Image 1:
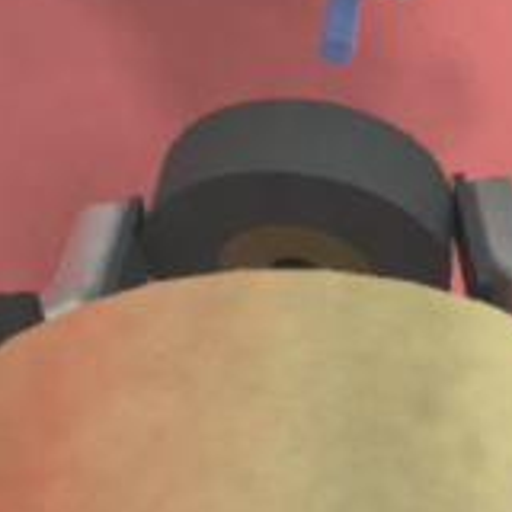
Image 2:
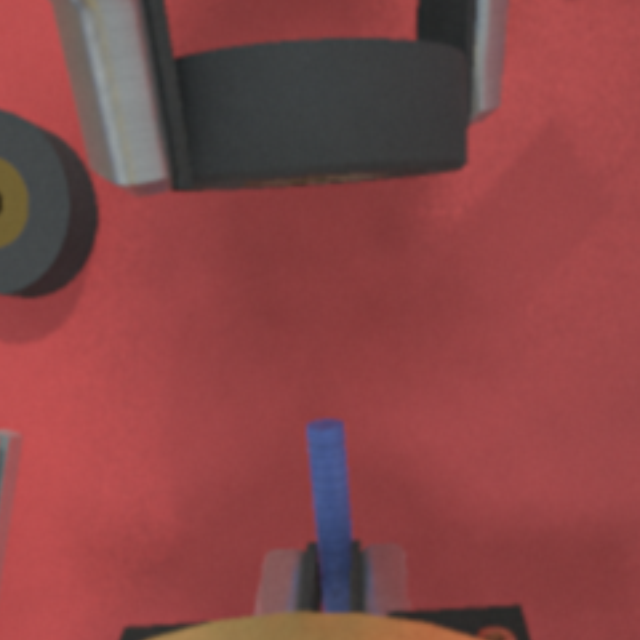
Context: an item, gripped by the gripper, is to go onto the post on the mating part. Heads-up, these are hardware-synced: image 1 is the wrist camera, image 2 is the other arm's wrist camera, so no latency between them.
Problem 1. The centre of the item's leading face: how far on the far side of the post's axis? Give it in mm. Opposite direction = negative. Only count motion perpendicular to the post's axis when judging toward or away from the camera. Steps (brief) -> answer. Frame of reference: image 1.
Image 1: leading end at (307, 197), post at (335, 52)
Image 2: leading end at (315, 180), post at (325, 424)
Let g be the gap along the axis, d the offset away from image 1's camera, and s the offset to the right in image 1
s ≈ -0.7 mm
In image 1 it looks 20.7 mm out along the axis: 0.65 g + 0.76 d = 20.7
In image 2 it looks 32.7 mm out along the axis: 0.96 g + 0.27 d - 0.1 s = 32.7
Solving: g = 34.7 mm, d = -2.4 mm
So: -2.4
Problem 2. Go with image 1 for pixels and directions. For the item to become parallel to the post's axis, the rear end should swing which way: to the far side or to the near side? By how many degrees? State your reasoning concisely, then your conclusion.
If it were straight, the item would be seen about 50° from end-on
It's seen about 52° from end-on
Its rear end leans 52 - 50 = 2° to the far side, so its leading end points to the near side
So: 2 deg to the near side
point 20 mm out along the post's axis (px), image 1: (321, 136)
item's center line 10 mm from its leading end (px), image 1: (297, 255)
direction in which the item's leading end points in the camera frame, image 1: [0.11, -0.74, 0.66]
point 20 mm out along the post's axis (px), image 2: (313, 291)
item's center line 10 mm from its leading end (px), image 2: (307, 97)
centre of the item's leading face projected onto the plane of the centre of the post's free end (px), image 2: (335, 427)
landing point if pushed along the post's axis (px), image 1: (332, 40)
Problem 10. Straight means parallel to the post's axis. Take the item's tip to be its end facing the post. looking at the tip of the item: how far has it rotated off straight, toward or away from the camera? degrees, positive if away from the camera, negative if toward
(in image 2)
-2°
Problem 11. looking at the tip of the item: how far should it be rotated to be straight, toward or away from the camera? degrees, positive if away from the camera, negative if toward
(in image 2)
+2°
